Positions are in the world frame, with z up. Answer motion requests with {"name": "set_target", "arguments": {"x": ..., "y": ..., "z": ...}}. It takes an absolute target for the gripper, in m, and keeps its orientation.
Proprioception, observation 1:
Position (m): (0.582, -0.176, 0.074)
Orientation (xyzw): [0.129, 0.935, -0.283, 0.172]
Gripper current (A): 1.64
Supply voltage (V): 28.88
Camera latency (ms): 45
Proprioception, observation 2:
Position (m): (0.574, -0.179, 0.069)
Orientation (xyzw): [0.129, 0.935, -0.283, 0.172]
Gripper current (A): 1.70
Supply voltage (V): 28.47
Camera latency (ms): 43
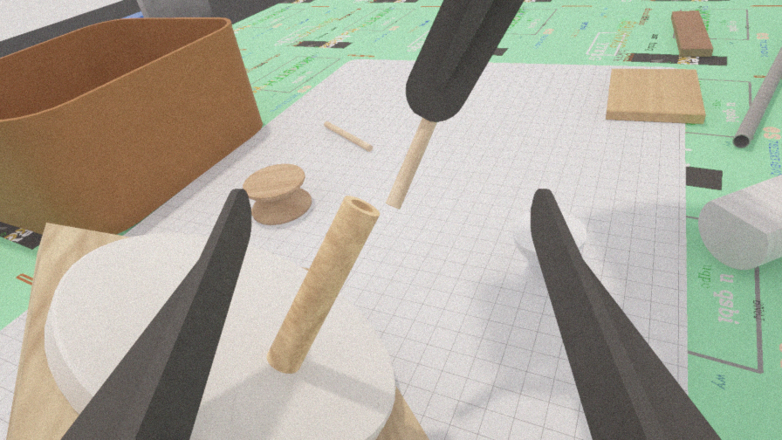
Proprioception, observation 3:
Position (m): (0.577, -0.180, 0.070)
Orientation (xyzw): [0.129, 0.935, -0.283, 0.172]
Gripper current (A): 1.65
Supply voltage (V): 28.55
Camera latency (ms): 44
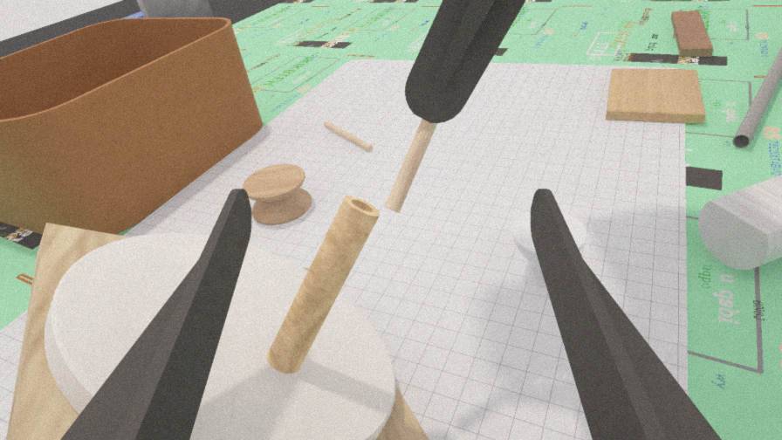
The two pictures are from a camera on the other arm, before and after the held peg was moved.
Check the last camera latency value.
44 ms
